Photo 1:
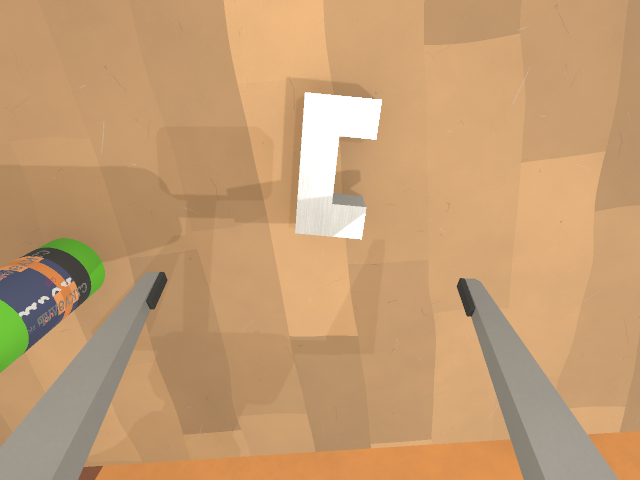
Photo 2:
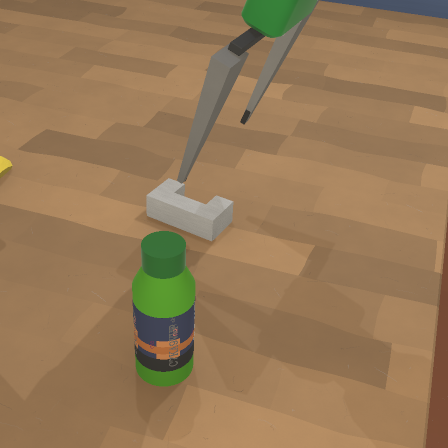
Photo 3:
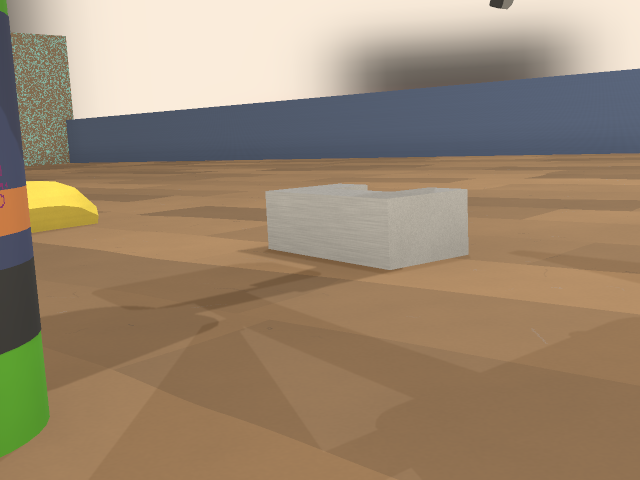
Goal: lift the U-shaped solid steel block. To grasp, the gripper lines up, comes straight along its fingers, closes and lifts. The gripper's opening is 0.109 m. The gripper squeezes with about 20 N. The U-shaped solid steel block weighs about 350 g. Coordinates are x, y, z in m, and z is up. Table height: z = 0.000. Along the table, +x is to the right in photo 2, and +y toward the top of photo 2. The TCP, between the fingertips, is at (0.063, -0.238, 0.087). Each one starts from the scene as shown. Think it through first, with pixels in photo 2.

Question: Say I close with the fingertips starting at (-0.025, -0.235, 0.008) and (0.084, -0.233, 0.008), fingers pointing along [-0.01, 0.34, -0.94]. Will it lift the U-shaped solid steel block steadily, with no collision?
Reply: Open fingertips: (114, 220) and (234, 222)
Their height above the table: 0.008 m
Way in: clear.
The fingers overlap it by 0.016 m from their tips.
They meet a corner or a slope.
That's too steep for friction to hold.
Answer: No

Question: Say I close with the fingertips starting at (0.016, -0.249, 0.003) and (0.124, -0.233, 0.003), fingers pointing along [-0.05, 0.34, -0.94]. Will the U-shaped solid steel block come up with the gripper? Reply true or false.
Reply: Open fingertips: (158, 235) and (277, 229)
Their height above the table: 0.003 m
Way in: clear.
The fingers overlap it by 0.021 m from their tips.
They meet a corner or a slope.
That's too steep for friction to hold.
Answer: false

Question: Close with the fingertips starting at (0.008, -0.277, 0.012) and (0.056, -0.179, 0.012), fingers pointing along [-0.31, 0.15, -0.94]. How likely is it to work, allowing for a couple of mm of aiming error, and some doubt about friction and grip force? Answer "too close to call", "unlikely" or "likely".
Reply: Open fingertips: (146, 246) and (205, 186)
Their height above the table: 0.012 m
Way in: clear.
The fingers overlap it by 0.012 m from their tips.
Width at the pads: 0.018 m
Once gripped, the pads press on it head-on.
Weight: about 350 g
Center of mass: (187, 210)
The pads can hold that.
Answer: likely

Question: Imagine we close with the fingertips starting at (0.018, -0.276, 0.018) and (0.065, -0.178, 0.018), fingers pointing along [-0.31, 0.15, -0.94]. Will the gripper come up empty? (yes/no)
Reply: Open fingertips: (158, 240) and (215, 181)
Their height above the table: 0.018 m
Way in: clear.
The fingers overlap it by 0.006 m from their tips.
Width at the pads: 0.018 m
Once gripped, the pads press on it head-on.
Weight: about 350 g
Center of mass: (187, 210)
The pads can hold that.
Answer: no

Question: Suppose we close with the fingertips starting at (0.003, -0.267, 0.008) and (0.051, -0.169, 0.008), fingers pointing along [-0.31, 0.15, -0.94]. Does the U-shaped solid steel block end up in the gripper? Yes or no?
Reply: Open fingertips: (142, 241) and (201, 184)
Their height above the table: 0.008 m
Way in: clear.
The fingers overlap it by 0.016 m from their tips.
Width at the pads: 0.018 m
Once gripped, the pads press on it head-on.
Weight: about 350 g
Center of mass: (187, 210)
The pads can hold that.
Answer: Yes

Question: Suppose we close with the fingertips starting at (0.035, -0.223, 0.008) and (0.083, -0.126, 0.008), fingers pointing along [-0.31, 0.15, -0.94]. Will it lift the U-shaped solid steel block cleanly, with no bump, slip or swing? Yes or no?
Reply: Open fingertips: (182, 214) and (233, 163)
Their height above the table: 0.008 m
Way in: a finger hits the U-shaped solid steel block at (188, 204).
Answer: No
